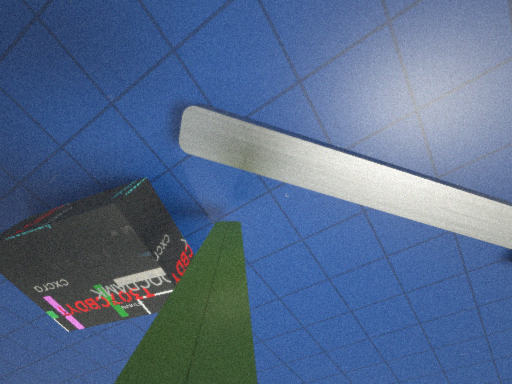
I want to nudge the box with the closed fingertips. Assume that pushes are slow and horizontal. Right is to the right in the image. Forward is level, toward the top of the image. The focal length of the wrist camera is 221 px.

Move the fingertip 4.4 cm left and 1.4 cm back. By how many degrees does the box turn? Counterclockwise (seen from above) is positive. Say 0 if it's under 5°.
0

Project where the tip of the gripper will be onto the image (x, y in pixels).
[152, 245]

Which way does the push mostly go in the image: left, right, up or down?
left

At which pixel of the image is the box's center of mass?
[104, 259]

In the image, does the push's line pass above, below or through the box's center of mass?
Through it
